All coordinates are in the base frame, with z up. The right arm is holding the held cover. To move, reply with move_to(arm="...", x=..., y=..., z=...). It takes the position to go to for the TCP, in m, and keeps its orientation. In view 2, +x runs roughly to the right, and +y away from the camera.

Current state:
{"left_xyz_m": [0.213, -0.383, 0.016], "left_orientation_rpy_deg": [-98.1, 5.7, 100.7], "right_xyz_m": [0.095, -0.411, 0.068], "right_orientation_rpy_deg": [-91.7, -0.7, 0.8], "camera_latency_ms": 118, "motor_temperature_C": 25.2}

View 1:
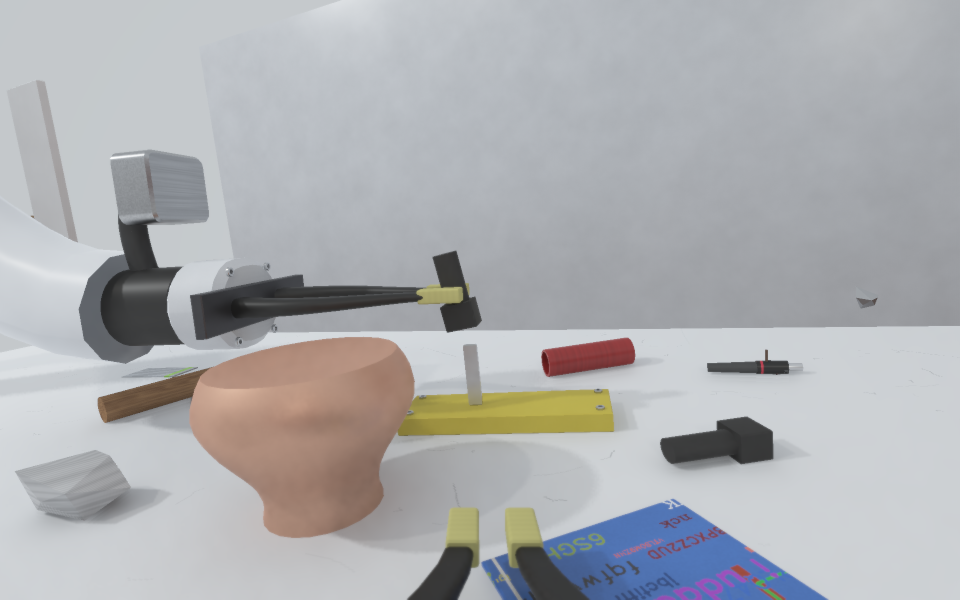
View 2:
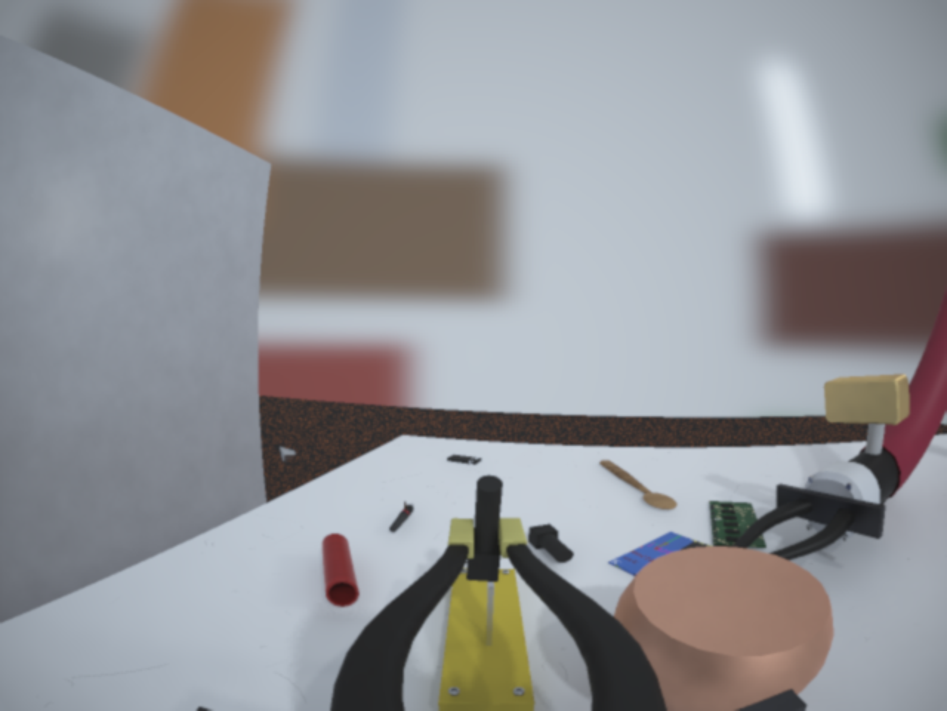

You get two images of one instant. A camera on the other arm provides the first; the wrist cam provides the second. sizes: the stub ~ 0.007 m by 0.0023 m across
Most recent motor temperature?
25.2 C
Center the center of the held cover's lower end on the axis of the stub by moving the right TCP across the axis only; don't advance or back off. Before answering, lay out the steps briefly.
Now at [0.095, -0.411, 0.068]
Move by [0.003, 0.002, 0.000]
x: 0.095 + 0.003 = 0.098
y: -0.411 + 0.002 = -0.409
z: 0.068 + 0.000 = 0.068
=> move_to(arm="right", x=0.098, y=-0.409, z=0.068)
